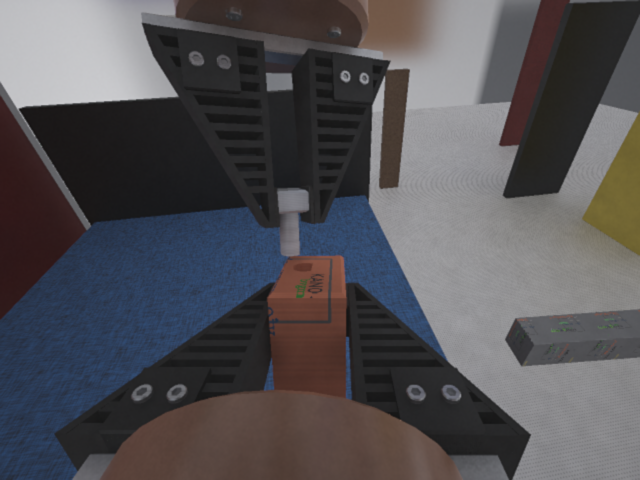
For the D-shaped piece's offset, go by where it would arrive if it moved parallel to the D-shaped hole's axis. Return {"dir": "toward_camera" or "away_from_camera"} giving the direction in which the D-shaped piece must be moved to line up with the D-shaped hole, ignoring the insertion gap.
{"dir": "toward_camera"}
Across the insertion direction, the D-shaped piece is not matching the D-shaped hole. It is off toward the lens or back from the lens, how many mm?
Back from the lens, 14.0 mm.
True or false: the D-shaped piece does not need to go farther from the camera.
True
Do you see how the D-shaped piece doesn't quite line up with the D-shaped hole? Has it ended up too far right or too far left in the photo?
It's ended up too far left.
